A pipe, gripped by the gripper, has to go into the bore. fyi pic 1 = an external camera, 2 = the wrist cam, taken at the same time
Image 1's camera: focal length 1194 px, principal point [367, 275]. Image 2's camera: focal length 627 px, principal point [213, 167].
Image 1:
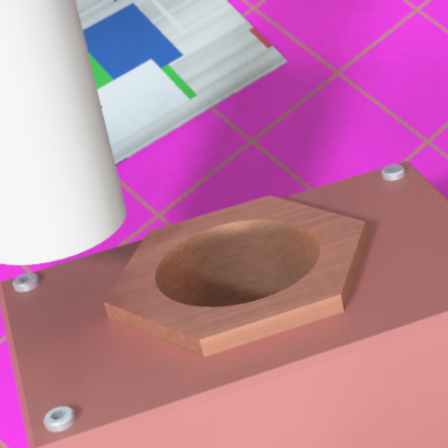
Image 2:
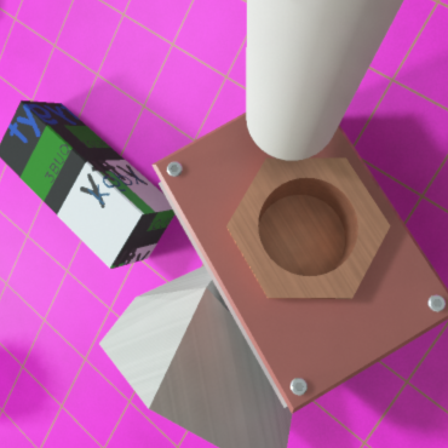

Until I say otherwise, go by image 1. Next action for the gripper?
Shift the pipe 29 mm to the right and 9 mm nearer to the camera. Then push it straight in.
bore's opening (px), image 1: [237, 260]
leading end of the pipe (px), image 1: [50, 224]
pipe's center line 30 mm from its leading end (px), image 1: [3, 60]
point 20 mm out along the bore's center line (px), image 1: [213, 157]
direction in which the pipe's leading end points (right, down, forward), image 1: [0.11, 0.85, 0.52]
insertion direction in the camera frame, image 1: [0.14, 0.85, 0.51]
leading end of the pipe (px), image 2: [291, 116]
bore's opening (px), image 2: [307, 226]
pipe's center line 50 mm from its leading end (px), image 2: [308, 47]
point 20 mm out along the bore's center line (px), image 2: [315, 214]
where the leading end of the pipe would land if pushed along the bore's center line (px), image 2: [288, 128]
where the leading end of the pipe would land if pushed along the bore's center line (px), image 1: [68, 281]
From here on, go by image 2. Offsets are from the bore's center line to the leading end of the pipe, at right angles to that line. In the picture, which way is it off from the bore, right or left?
left
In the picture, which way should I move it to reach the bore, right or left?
right
